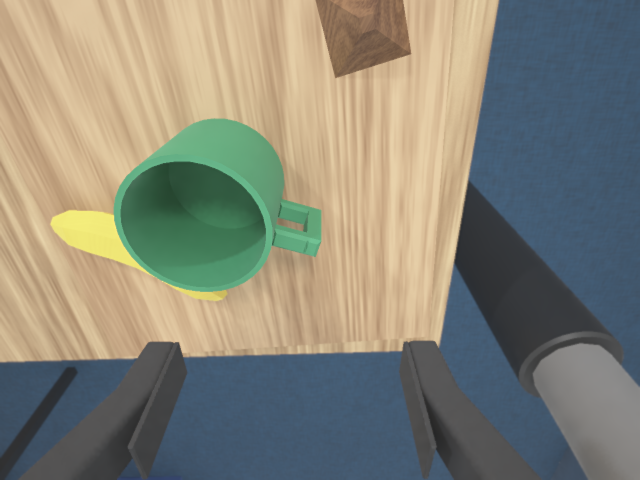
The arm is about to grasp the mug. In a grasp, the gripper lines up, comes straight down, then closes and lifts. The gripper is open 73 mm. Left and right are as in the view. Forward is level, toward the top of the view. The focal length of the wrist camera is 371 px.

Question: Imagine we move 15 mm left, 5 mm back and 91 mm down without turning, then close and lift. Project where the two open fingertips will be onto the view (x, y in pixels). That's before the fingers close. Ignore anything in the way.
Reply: (210, 234) and (342, 233)

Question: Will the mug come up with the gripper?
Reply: Yes

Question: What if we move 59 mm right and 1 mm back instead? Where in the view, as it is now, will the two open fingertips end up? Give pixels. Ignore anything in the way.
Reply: (359, 359) and (576, 358)
